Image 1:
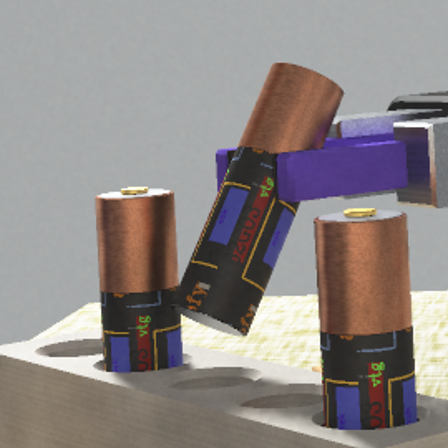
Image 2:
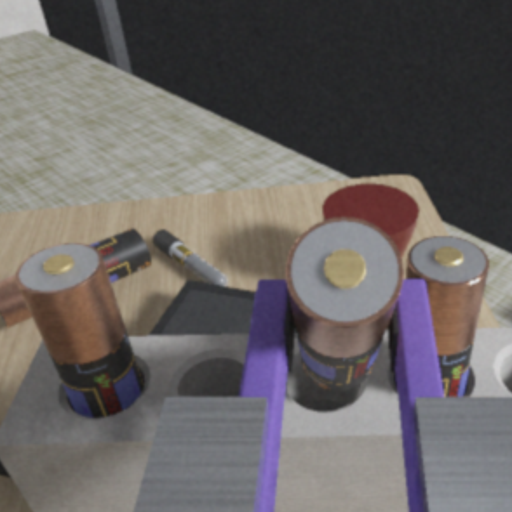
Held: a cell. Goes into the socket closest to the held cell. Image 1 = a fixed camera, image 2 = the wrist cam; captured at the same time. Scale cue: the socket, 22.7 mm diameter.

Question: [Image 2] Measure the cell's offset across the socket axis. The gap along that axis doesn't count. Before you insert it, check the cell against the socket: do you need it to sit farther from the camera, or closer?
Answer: Farther

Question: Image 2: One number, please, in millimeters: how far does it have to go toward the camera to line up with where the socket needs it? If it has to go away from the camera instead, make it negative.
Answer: -2.9 mm

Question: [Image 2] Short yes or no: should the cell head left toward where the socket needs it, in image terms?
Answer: Yes

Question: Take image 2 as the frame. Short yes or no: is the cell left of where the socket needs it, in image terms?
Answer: No

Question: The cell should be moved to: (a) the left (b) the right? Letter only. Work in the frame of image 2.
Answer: a

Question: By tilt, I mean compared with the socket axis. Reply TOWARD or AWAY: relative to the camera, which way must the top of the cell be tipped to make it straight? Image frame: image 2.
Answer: AWAY
